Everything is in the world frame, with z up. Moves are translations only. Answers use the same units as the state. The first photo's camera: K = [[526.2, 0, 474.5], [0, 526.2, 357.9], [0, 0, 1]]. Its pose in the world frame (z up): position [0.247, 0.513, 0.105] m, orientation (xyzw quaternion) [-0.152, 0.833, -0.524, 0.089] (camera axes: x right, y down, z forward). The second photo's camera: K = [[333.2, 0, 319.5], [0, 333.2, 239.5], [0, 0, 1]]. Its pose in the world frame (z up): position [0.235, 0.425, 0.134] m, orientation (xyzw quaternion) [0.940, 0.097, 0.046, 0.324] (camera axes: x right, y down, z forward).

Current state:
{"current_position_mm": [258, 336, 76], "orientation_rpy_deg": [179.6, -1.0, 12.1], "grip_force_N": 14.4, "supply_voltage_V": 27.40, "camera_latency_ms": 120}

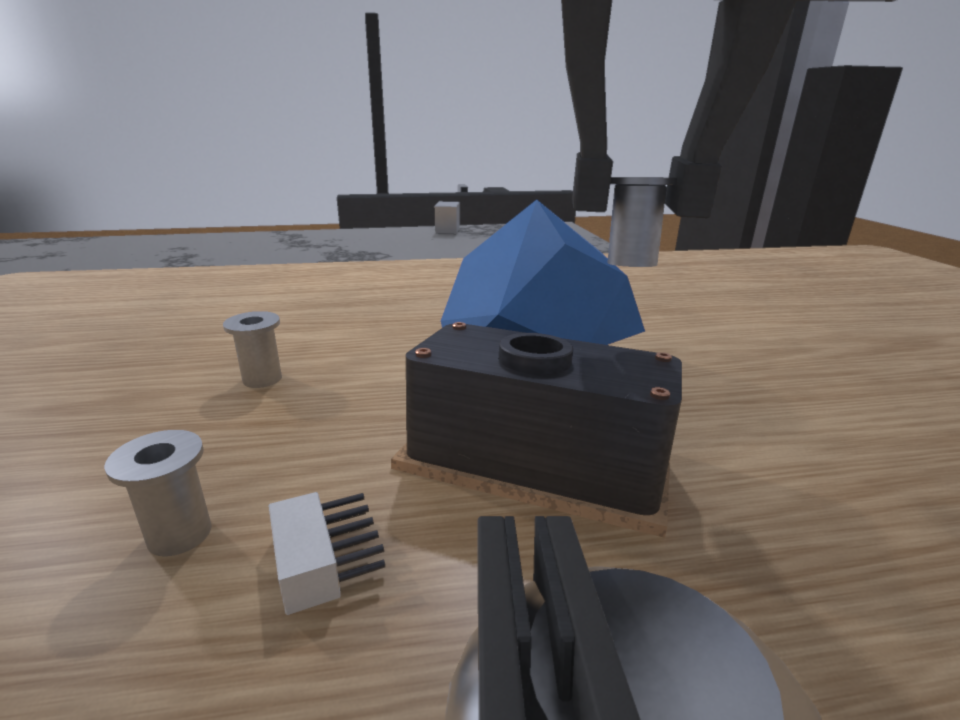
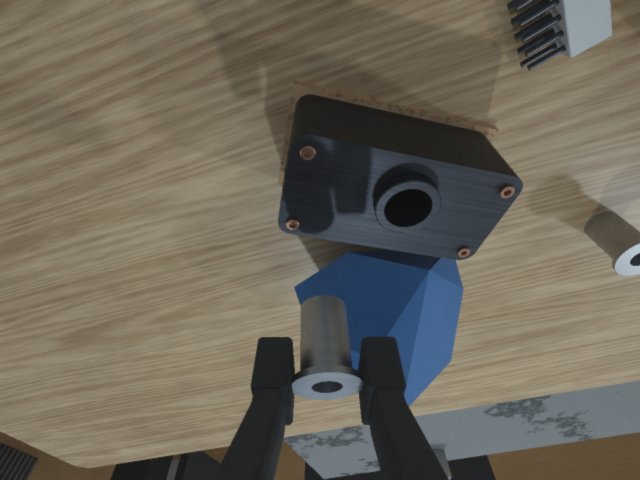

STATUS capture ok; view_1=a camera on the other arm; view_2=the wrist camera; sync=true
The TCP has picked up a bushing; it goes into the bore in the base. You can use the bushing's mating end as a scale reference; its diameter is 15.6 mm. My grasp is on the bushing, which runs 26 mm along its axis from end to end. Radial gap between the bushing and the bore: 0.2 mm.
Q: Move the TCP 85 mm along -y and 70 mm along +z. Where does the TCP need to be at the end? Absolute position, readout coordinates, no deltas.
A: [258, 251, 146]
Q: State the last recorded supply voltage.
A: 27.40 V
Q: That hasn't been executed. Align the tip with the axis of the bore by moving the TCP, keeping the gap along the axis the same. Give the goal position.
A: [280, 368, 79]
